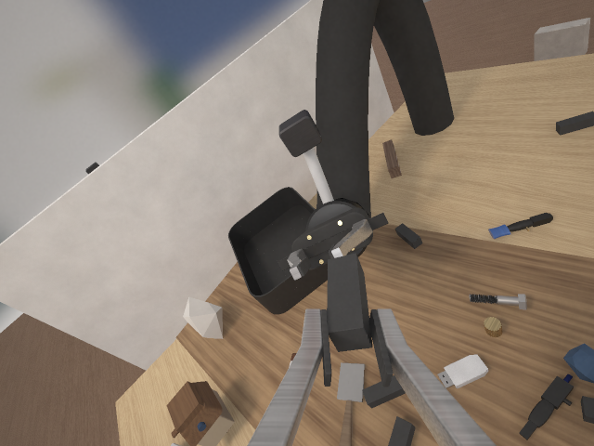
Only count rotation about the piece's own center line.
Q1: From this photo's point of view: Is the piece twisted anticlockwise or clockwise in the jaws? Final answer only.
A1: anticlockwise
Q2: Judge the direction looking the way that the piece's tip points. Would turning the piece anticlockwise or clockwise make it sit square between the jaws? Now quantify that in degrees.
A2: clockwise, 21°
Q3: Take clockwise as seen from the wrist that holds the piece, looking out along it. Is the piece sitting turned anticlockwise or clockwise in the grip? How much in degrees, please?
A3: anticlockwise, 21°
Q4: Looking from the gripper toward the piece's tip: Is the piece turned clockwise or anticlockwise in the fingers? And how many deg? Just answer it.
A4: anticlockwise, 21°
